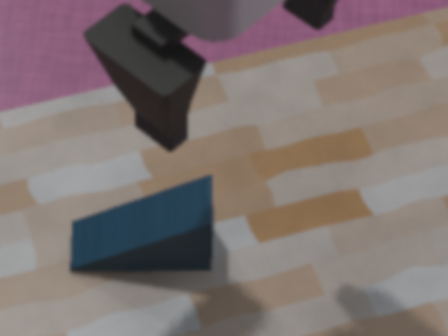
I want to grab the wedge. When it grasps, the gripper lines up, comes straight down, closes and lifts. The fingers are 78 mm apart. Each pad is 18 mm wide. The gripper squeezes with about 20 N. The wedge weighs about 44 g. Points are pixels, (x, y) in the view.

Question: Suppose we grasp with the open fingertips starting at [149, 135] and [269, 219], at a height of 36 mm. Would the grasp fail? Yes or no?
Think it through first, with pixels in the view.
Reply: Way in: clear.
The fingers overlap it by 7 mm from their tips.
They meet a corner or a slope.
That's too steep for friction to hold.
Answer: Yes
